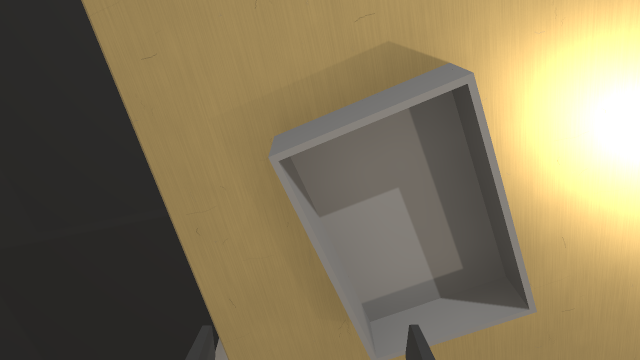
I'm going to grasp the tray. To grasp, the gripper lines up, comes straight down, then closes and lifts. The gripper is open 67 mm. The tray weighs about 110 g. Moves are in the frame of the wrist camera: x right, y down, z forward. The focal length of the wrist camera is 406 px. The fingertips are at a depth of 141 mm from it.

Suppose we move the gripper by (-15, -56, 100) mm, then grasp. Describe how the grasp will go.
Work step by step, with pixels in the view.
Open fingertips: (232, 178) and (345, 179)
Their height above the table: 15 mm
Way in: clear.
The fingers overlap it by 22 mm from their tips.
Width at the pads: 12 mm
Once gripped, the pads press on it head-on.
Weight: about 110 g
Center of mass: (406, 220), 77 mm horizontally from the middle of where it's gripped
The pads can hold that.
Answer: It's held firmly, and lifts cleanly.
